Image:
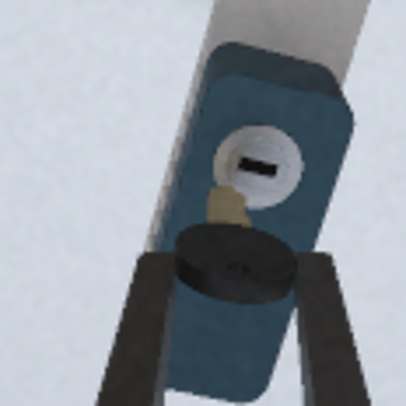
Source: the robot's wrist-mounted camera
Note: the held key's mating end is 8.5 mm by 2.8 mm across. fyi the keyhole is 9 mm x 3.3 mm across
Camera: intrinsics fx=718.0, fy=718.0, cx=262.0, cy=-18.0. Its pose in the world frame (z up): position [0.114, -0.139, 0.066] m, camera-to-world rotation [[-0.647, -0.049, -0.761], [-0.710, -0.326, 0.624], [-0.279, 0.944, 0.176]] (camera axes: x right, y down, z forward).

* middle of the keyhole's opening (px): (257, 167)
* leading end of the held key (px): (227, 191)
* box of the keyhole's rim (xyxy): [236, 156, 278, 178]
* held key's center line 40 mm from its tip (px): (237, 283)
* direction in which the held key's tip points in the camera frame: [-0.09, -0.10, 0.99]
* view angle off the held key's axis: 22 degrees
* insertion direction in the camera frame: [-0.06, -0.20, 0.98]
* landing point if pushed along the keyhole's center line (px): (227, 186)
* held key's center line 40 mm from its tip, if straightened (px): (230, 306)
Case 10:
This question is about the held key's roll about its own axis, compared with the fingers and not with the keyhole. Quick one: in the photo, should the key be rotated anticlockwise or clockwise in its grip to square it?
It should be rotated anticlockwise in its grip.
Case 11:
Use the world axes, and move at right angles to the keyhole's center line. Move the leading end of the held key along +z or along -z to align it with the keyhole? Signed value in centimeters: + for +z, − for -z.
-0.62
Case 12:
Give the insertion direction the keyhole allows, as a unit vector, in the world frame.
[-0.70, 0.72, 0.00]
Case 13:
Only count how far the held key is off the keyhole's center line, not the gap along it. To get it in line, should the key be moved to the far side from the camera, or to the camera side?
To the camera side, 4.1 mm.
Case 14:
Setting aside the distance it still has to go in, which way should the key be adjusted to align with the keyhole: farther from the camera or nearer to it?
Nearer
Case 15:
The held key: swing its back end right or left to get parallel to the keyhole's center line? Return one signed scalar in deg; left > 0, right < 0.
2
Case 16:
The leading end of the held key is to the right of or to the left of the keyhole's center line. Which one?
left
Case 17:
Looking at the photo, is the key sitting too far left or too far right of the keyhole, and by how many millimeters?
Too far left, 7.1 mm
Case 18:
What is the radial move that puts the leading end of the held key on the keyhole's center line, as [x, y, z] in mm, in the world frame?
[-3.8, -3.7, -6.2]
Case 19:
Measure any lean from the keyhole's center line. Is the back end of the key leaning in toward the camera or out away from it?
toward
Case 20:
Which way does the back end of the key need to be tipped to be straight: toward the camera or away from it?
The back end needs to be tipped away from the camera.
